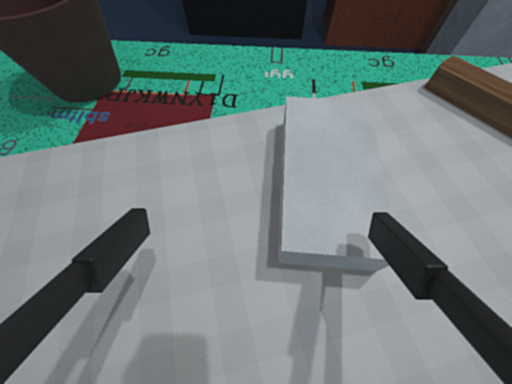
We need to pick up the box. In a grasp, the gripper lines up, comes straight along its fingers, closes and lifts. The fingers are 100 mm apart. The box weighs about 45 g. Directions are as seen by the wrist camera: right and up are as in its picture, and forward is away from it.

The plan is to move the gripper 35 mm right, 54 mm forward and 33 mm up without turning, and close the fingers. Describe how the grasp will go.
It's held firmly, and lifts cleanly.
